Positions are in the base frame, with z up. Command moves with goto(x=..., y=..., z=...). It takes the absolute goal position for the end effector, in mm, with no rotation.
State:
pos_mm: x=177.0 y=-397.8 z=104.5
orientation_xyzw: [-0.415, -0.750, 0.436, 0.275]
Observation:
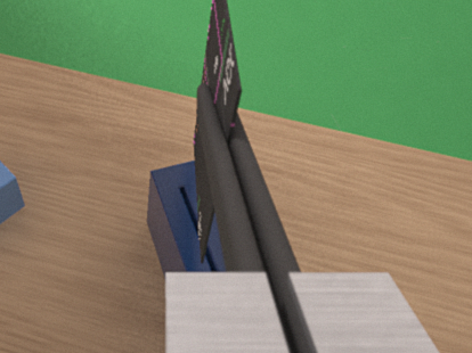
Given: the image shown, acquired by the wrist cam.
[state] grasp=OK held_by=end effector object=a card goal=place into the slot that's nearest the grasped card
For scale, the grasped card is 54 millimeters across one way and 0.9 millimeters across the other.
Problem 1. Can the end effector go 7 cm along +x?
goto(x=247.0, y=-397.8, z=104.5)
